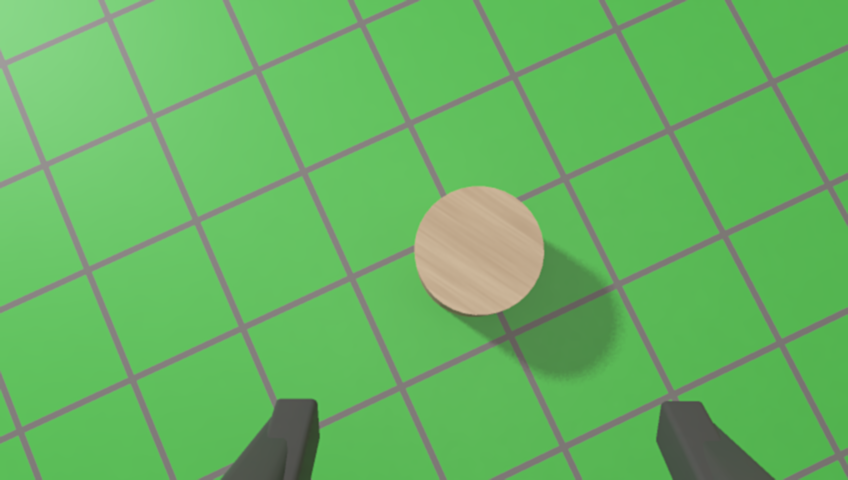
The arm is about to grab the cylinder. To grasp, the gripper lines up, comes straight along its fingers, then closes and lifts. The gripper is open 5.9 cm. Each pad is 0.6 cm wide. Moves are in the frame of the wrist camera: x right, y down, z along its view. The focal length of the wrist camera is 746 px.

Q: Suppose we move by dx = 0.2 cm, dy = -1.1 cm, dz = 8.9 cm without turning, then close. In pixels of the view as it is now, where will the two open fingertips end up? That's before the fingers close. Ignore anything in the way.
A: [367, 309] and [568, 310]

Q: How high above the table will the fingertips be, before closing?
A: 0.7 cm

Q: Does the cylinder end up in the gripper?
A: No.

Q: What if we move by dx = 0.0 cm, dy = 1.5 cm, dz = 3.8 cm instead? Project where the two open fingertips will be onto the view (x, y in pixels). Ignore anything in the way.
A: [343, 446] and [604, 448]

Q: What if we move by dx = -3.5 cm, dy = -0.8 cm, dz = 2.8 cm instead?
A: [171, 347] and [448, 349]

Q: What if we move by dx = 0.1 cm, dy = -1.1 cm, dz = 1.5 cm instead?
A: [333, 345] and [637, 346]

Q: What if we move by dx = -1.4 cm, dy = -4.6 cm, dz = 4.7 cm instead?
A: [288, 177] and [536, 178]
